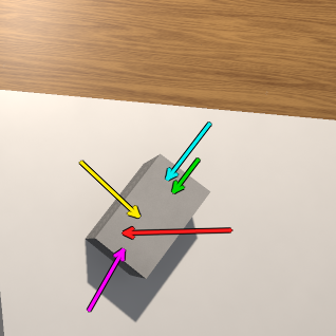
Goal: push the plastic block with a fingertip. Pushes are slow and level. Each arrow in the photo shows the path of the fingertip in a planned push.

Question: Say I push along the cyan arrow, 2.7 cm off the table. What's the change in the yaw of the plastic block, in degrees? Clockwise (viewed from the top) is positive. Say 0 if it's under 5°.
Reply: 0
